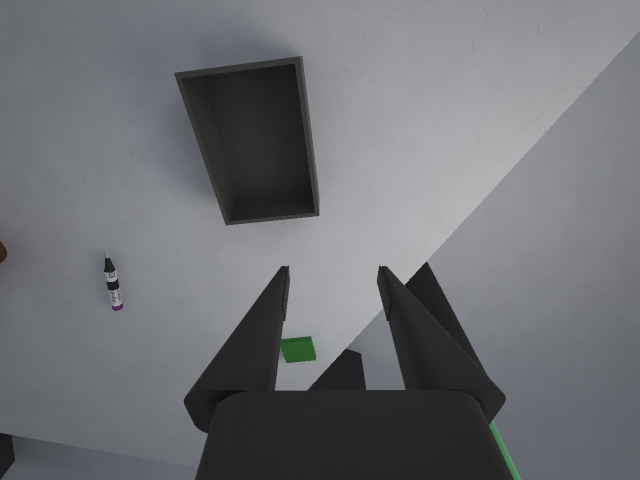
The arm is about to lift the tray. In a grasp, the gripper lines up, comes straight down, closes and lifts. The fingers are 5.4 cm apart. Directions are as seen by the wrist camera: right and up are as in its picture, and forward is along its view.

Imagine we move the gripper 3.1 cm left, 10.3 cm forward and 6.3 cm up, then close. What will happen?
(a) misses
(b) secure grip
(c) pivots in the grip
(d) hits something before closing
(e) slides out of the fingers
b

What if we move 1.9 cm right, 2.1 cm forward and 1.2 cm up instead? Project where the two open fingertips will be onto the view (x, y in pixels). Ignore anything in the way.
(320, 252) and (398, 252)

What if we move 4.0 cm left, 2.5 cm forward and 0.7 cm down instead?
(235, 279) and (312, 279)
